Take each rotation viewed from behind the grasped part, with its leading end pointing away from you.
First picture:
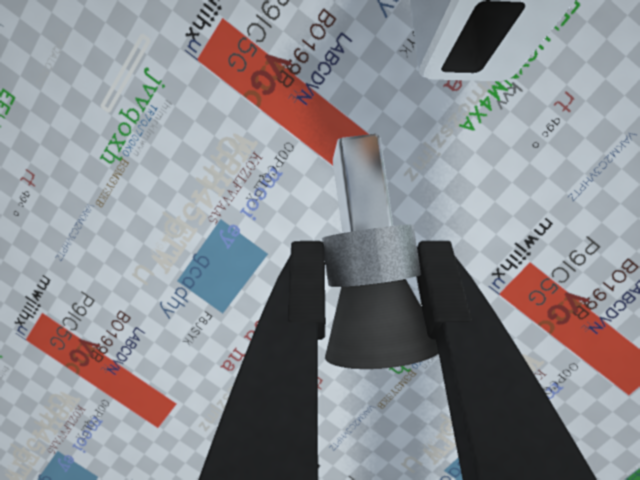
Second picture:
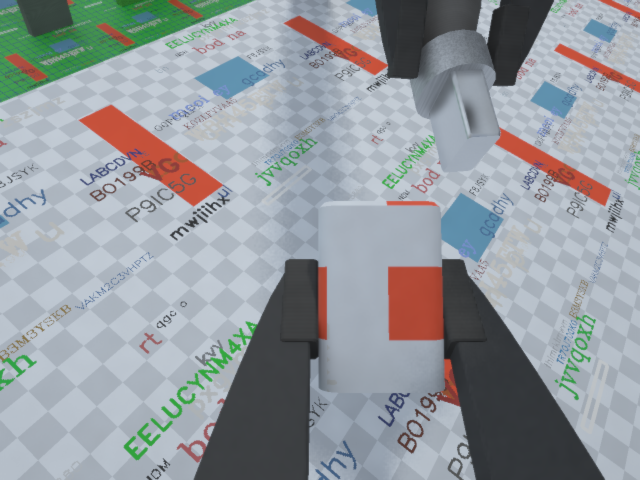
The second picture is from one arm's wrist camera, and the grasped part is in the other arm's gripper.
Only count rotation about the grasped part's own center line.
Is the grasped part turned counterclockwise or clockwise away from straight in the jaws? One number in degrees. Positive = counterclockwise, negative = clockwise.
-1.3
